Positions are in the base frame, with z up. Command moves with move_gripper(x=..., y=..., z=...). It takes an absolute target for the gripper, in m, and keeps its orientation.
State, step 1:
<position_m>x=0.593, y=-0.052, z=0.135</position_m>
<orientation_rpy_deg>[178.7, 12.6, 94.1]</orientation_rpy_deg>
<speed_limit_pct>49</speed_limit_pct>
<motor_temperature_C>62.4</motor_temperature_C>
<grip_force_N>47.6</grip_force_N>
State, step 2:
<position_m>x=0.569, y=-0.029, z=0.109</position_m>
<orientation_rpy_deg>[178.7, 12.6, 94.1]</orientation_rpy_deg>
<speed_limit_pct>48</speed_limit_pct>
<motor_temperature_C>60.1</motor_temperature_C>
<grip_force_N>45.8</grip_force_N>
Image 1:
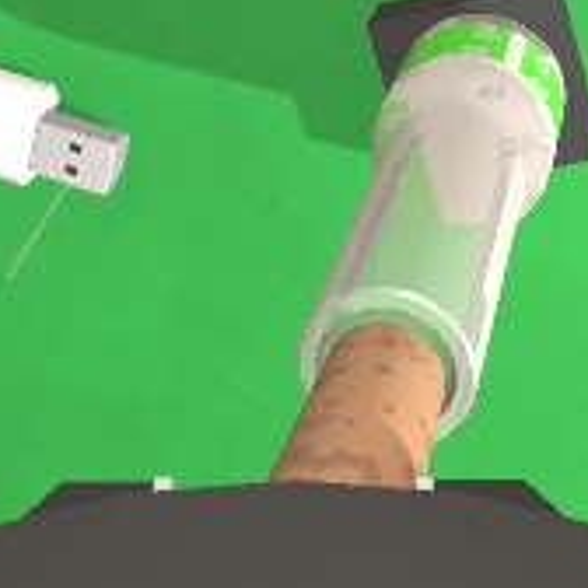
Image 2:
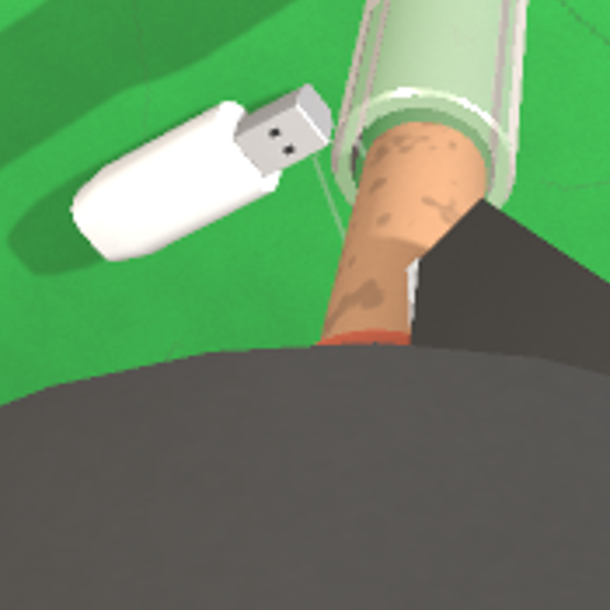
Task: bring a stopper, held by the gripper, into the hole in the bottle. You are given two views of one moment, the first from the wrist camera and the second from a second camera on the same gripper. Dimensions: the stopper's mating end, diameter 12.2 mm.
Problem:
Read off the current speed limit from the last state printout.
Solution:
48%
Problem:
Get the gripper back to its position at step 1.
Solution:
move_gripper(x=0.593, y=-0.052, z=0.135)
